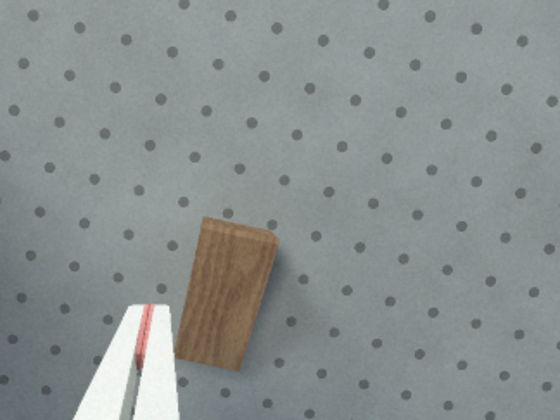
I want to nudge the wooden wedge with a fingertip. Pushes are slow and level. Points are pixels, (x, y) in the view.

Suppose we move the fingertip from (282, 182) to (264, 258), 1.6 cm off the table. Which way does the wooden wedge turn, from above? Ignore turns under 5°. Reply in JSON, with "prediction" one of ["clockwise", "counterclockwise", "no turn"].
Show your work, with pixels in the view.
In the view, it goes mostly down.
The center of mass is at (226, 280). Projected to the push's height, it's at (227, 284).
The push's line passes right of the center of mass.
Pushing down, right of the center of mass, turns it clockwise.
Answer: {"prediction": "clockwise"}
